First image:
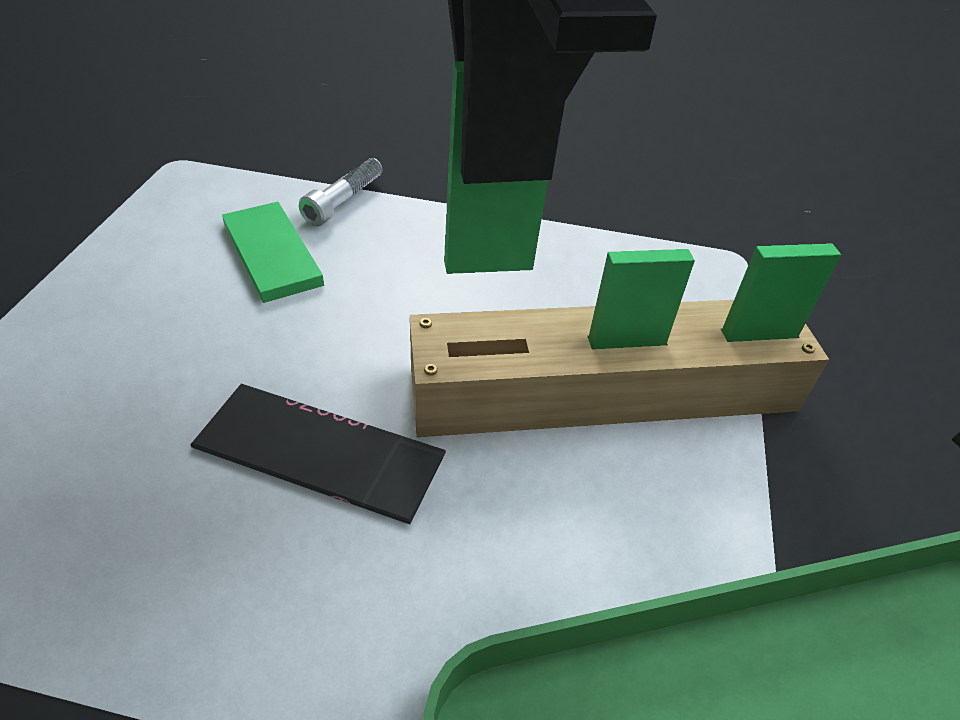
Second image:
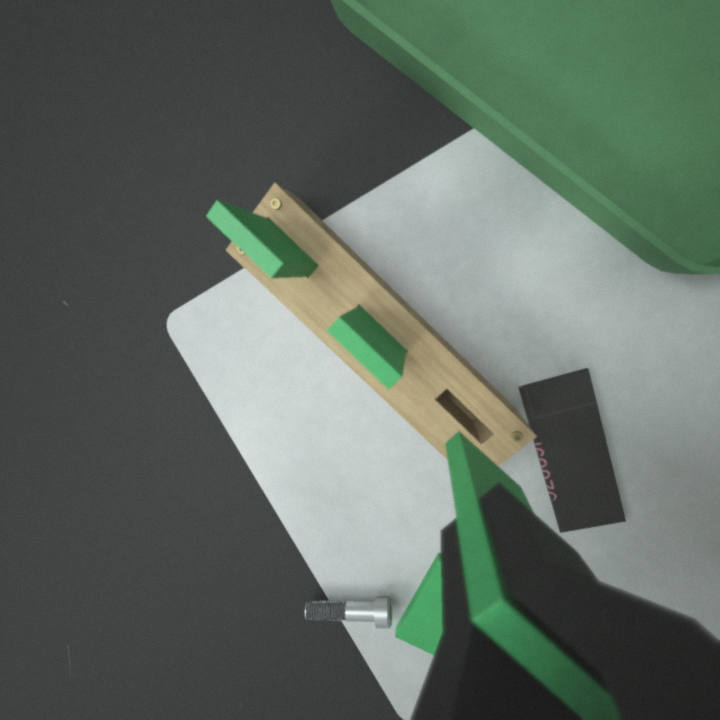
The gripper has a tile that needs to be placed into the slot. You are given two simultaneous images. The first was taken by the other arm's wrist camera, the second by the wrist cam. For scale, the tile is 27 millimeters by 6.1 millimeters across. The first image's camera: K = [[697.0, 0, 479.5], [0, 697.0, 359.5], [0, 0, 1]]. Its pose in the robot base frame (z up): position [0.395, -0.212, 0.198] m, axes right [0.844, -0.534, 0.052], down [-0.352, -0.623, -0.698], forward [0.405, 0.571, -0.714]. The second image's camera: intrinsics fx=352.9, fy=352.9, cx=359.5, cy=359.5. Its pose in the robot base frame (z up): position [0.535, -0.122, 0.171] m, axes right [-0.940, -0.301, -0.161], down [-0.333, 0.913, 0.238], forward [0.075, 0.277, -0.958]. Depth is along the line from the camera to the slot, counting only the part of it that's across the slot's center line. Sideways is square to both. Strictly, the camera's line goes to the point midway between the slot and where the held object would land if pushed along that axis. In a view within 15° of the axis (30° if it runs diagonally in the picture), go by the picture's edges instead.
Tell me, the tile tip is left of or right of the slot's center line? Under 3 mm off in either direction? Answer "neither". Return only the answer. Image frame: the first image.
neither
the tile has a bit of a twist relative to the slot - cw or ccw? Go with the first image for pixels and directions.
ccw
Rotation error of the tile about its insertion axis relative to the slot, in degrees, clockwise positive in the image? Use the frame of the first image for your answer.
-2
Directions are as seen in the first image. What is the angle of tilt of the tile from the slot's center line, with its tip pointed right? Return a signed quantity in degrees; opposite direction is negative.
-1
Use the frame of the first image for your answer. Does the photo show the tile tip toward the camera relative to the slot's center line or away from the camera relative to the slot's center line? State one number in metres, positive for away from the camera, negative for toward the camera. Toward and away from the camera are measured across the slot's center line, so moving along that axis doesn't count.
0.000
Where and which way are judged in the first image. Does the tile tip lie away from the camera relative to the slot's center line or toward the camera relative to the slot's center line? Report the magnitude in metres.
0.000 m
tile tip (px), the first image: (488, 266)
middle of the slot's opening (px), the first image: (488, 347)
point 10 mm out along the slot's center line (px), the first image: (489, 326)
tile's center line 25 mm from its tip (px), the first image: (495, 196)
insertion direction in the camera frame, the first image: [-0.05, 0.70, 0.71]
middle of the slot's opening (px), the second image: (464, 416)
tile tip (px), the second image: (482, 464)
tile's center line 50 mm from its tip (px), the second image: (528, 599)
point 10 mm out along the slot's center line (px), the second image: (467, 426)
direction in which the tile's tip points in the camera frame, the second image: [0.17, -0.21, 0.96]
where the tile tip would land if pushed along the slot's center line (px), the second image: (467, 419)
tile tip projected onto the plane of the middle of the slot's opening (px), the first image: (482, 348)
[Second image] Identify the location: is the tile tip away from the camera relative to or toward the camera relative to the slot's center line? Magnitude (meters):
away, 0.002 m
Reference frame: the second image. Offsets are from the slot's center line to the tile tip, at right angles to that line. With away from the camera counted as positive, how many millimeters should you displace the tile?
-2 mm
